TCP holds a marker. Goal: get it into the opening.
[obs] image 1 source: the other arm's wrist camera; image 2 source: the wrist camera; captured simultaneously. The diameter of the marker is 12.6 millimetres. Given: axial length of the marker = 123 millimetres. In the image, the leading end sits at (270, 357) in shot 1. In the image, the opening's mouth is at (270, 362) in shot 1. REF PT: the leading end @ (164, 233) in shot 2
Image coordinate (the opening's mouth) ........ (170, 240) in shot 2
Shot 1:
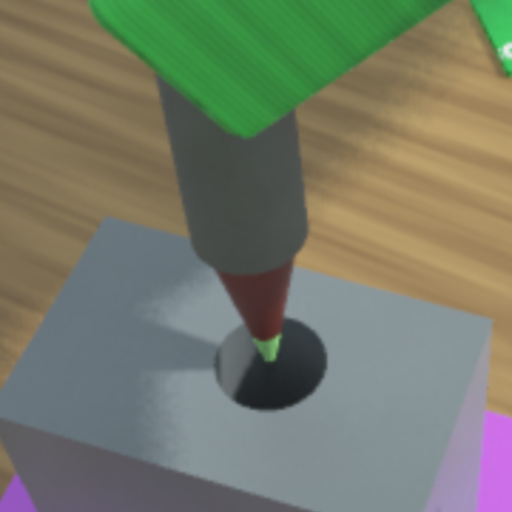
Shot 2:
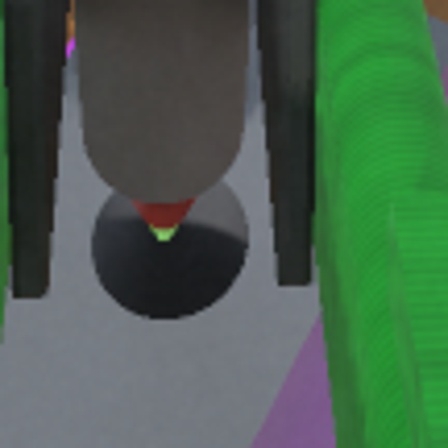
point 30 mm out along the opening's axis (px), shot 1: (244, 202)
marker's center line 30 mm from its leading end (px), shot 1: (240, 177)
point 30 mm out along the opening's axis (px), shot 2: (137, 90)
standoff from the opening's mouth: 1.6 mm
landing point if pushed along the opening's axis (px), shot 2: (165, 240)
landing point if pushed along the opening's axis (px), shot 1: (271, 364)
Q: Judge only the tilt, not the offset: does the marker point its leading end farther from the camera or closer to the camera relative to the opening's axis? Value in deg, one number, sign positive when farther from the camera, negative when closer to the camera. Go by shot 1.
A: -5
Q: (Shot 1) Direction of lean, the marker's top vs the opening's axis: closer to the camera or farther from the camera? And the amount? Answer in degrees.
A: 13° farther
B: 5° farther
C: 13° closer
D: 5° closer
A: B
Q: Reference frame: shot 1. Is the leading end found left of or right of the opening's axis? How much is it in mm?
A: 0.0 mm
